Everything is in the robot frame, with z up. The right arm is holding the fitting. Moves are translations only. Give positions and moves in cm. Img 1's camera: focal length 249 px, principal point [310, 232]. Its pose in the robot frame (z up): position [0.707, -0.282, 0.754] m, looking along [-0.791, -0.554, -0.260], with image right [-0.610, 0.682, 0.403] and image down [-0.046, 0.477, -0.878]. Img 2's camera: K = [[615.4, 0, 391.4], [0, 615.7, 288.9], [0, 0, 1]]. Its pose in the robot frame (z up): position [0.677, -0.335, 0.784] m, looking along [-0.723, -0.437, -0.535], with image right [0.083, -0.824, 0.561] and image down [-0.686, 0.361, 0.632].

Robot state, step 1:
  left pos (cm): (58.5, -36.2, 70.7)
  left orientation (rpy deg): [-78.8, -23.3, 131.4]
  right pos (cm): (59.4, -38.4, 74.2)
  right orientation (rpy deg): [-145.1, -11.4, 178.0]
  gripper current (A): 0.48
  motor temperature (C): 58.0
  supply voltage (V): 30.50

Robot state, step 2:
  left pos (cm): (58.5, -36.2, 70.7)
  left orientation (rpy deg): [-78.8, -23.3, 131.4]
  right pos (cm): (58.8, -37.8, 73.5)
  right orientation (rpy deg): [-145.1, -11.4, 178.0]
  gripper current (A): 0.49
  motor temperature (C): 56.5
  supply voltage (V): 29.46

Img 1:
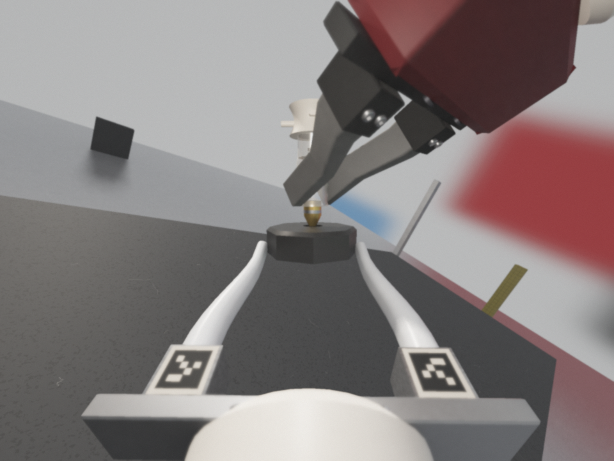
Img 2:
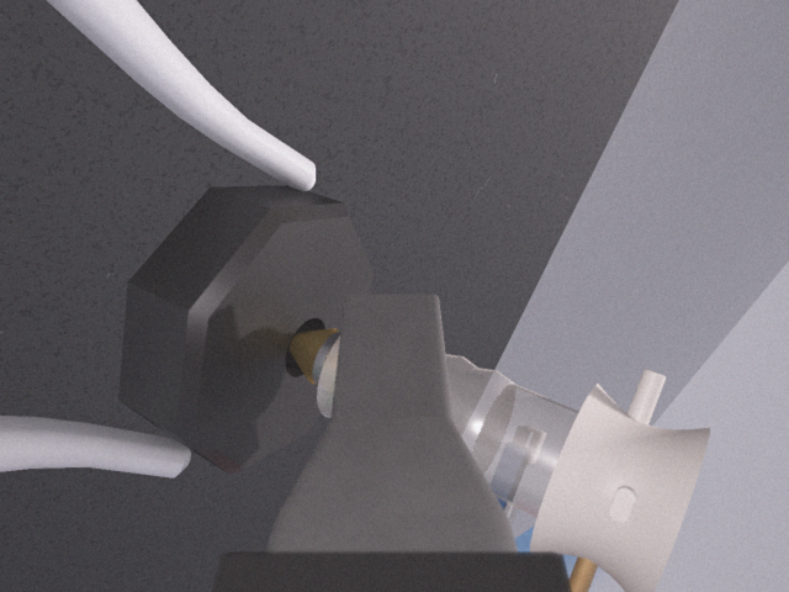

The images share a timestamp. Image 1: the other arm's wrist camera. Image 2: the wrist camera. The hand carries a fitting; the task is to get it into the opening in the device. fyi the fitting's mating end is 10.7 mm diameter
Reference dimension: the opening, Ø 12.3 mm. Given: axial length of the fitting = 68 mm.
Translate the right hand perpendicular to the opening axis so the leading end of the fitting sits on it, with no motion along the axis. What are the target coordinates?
(58.5, -38.0, 73.5)
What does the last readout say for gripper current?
0.49 A
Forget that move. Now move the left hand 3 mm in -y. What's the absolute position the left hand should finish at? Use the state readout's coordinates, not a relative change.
(58.5, -36.5, 70.7)
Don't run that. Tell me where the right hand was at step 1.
(59.4, -38.4, 74.2)
